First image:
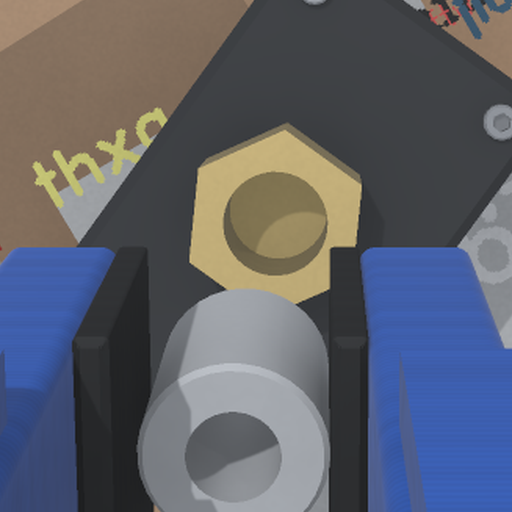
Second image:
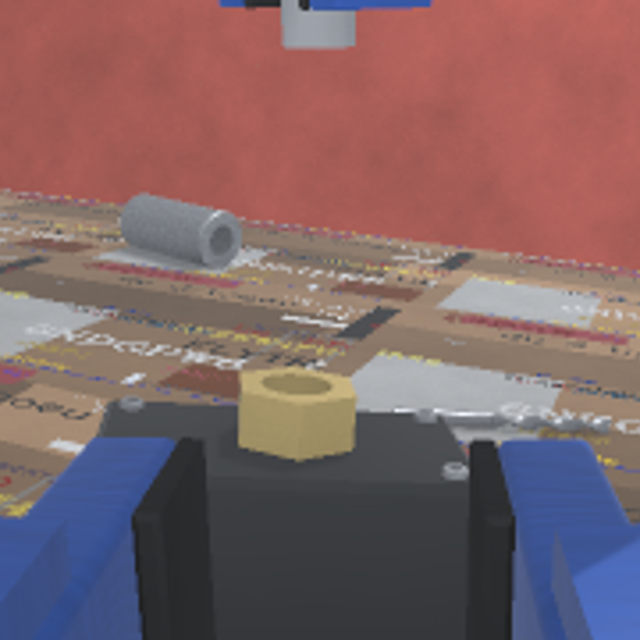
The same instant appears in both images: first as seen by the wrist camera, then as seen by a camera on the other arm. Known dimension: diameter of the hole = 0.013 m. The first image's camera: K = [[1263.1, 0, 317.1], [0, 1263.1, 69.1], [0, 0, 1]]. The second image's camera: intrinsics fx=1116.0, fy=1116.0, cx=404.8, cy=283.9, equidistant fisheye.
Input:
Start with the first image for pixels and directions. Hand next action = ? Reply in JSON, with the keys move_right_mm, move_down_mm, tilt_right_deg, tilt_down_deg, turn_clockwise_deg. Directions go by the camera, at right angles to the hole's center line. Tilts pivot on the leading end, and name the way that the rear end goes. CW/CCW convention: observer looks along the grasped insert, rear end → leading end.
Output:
{"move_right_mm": -0.1, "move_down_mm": -1.1, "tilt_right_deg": 0, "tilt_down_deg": -7, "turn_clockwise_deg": 0}
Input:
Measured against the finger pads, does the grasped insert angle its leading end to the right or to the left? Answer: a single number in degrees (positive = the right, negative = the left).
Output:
0
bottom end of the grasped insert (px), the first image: (245, 367)
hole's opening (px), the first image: (275, 223)
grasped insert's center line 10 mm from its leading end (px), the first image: (237, 425)
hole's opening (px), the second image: (297, 384)
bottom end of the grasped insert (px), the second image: (318, 45)
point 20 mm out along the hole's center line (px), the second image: (305, 275)
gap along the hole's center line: 60.3 mm
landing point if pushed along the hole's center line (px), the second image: (292, 385)
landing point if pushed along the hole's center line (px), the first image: (275, 232)
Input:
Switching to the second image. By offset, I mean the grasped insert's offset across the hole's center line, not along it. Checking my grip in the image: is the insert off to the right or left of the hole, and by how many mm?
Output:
Left, 0.8 mm
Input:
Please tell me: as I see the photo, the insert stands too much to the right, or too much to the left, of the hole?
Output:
Too much to the left
